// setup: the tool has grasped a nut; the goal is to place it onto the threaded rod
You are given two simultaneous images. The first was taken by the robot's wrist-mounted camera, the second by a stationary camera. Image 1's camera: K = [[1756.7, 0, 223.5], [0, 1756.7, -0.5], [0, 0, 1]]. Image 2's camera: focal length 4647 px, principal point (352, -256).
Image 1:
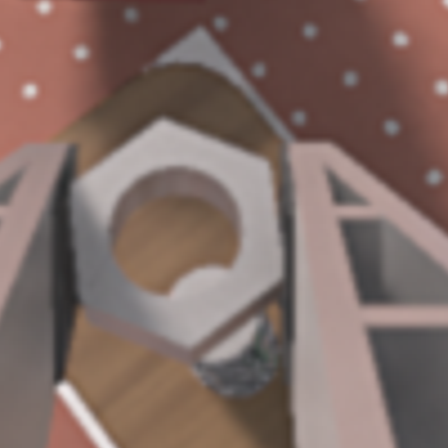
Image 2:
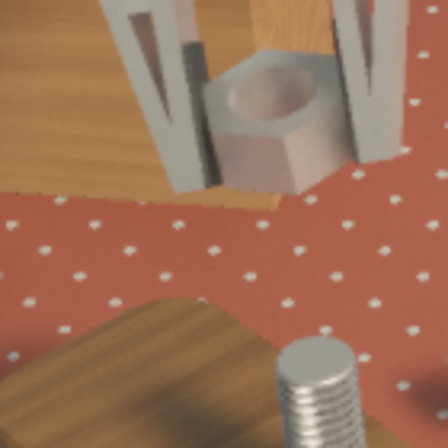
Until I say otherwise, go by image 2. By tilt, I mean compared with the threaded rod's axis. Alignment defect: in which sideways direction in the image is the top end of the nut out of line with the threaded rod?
Left

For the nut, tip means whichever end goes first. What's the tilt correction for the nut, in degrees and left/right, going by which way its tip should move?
6° left

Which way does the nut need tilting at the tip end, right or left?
Left
